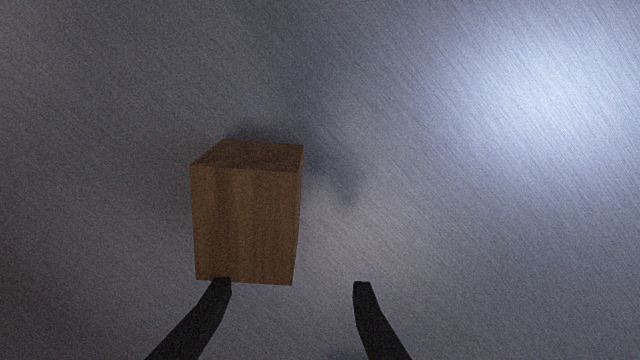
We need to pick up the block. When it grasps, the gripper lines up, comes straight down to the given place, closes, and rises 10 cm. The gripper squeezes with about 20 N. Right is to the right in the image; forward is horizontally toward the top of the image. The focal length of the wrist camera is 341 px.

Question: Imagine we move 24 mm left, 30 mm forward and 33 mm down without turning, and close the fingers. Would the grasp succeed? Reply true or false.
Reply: true

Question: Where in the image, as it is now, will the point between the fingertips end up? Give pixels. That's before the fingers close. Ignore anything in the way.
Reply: [250, 201]

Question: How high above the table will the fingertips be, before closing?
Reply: 17 mm
